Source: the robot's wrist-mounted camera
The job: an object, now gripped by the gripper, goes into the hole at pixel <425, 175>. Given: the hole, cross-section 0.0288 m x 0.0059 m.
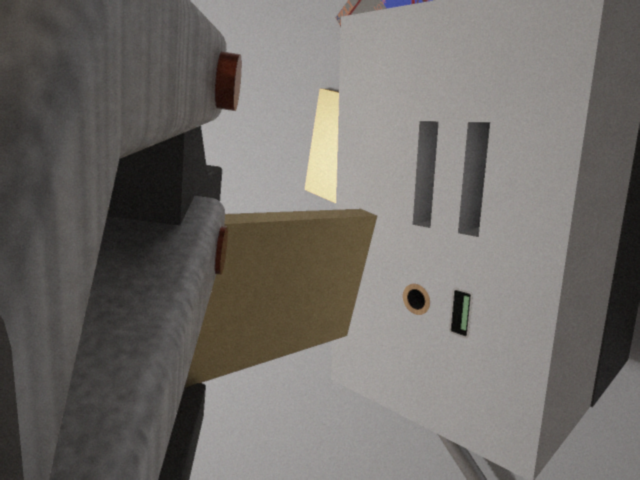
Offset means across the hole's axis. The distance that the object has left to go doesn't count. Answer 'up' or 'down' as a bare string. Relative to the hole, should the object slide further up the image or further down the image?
up
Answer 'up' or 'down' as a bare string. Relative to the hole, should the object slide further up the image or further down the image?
up
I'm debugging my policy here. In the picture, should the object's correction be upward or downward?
Upward
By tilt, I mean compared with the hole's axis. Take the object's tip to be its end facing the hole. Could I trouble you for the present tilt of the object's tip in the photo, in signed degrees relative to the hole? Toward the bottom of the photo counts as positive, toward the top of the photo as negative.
+5°
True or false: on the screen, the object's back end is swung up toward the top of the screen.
True
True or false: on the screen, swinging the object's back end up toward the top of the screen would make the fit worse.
True
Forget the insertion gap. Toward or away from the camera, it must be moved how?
Away from the camera
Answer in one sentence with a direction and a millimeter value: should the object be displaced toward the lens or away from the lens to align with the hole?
It should be displaced 3.9 mm away from the lens.
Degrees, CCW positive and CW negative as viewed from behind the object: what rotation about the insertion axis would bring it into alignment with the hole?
10°
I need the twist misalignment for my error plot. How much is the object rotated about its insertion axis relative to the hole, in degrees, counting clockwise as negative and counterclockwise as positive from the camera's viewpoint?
-10°
